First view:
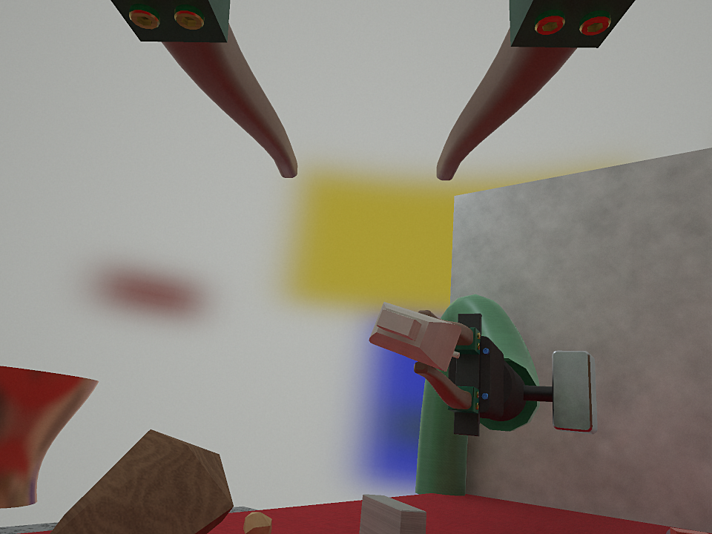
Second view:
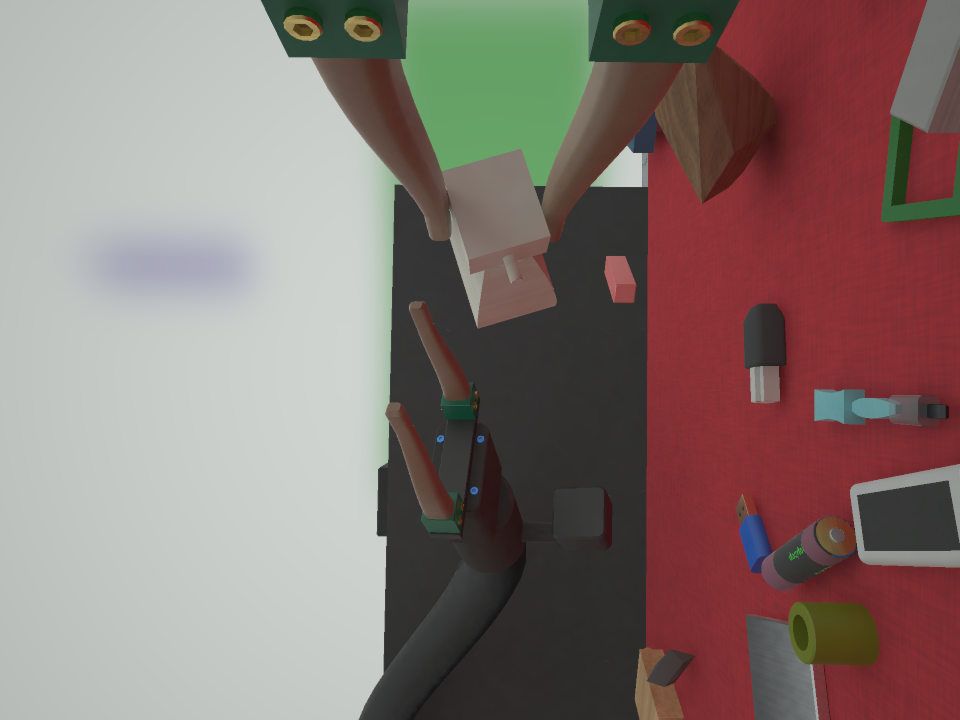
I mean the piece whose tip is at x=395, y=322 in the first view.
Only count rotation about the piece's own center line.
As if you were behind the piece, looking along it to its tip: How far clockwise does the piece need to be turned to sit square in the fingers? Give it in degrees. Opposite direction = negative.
17.9

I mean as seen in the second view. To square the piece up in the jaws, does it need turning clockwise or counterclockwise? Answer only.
Clockwise

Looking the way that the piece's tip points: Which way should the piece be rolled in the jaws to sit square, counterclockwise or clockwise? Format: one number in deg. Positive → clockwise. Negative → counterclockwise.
17.9

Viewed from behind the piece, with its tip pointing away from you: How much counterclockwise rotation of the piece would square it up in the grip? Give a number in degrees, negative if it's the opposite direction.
-17.9
